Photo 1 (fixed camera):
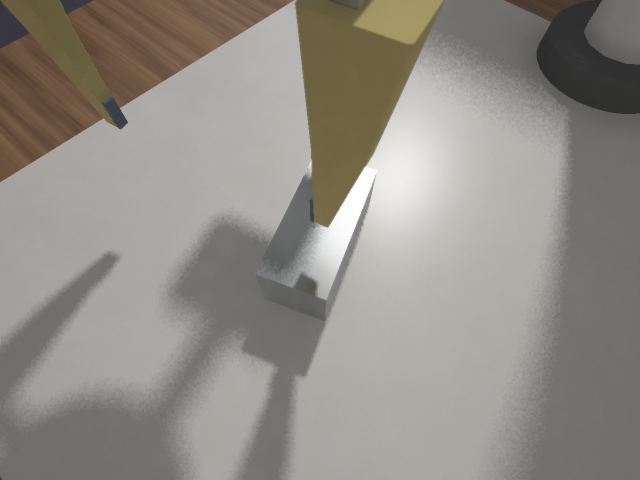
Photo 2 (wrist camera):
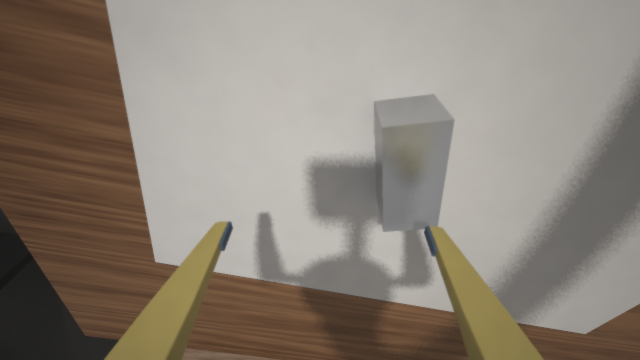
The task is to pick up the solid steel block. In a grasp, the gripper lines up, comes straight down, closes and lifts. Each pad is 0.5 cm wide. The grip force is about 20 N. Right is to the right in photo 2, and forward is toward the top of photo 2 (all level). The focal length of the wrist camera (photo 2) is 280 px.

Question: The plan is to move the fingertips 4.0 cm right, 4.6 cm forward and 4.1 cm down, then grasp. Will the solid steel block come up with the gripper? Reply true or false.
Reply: false

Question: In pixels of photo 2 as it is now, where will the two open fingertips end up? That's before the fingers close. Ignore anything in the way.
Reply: [317, 102] and [505, 104]

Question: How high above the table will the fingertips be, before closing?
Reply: 1.1 cm
